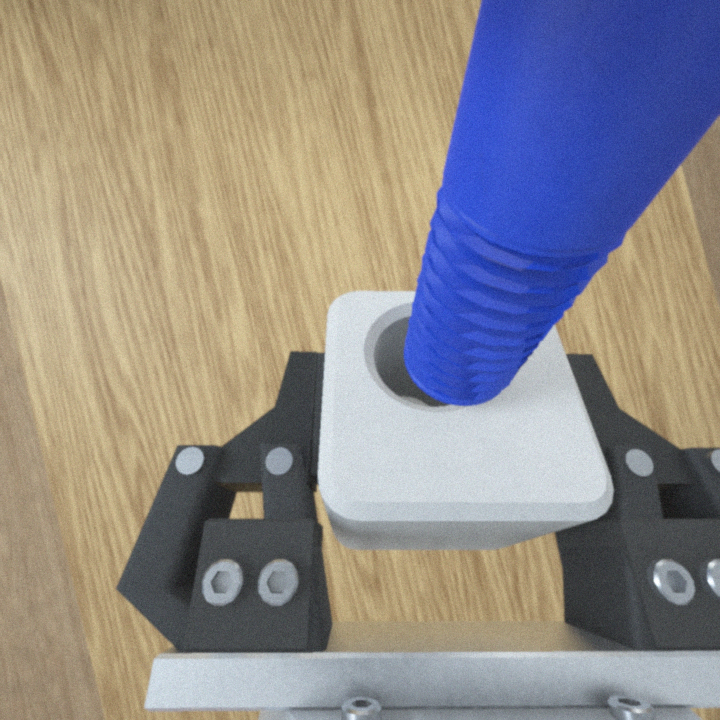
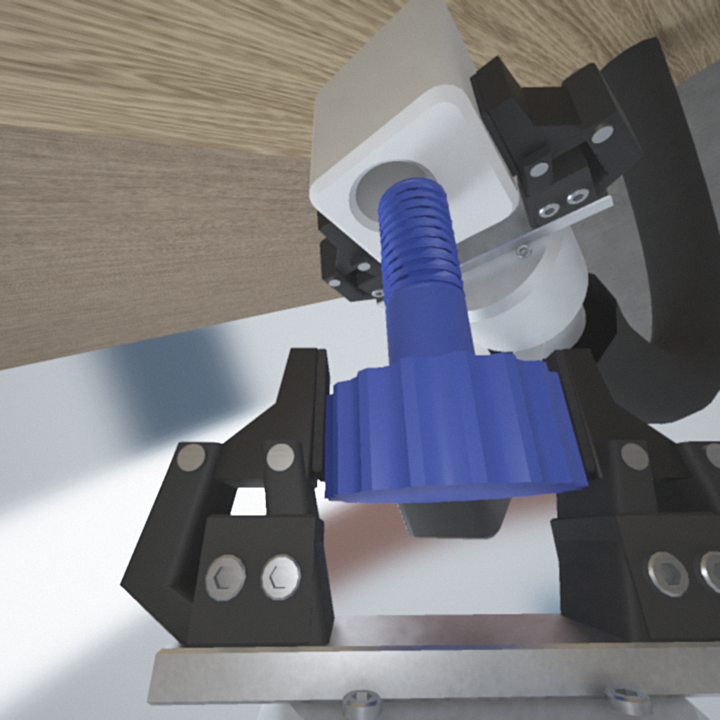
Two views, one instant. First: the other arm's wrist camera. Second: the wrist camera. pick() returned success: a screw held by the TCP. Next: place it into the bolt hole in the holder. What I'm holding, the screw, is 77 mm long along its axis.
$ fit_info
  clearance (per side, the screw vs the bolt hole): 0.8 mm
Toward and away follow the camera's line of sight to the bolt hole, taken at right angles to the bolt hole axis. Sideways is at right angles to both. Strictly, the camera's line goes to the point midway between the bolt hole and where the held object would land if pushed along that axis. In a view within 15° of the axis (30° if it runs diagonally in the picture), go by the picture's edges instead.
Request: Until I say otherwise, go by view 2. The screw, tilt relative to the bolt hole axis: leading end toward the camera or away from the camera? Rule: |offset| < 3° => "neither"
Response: neither
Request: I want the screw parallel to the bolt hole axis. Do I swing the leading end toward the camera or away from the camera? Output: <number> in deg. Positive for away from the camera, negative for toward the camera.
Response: +1
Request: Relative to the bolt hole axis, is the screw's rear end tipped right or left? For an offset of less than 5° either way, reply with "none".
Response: none
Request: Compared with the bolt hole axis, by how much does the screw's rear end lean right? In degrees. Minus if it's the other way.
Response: +1
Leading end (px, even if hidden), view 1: [456, 359]
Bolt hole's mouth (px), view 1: [430, 351]
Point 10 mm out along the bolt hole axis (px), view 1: [440, 318]
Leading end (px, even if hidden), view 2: [412, 205]
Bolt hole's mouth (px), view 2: [393, 200]
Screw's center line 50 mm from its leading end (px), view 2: [432, 368]
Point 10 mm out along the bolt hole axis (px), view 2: [395, 226]
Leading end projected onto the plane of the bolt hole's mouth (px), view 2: [411, 199]
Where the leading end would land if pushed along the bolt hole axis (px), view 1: [453, 365]
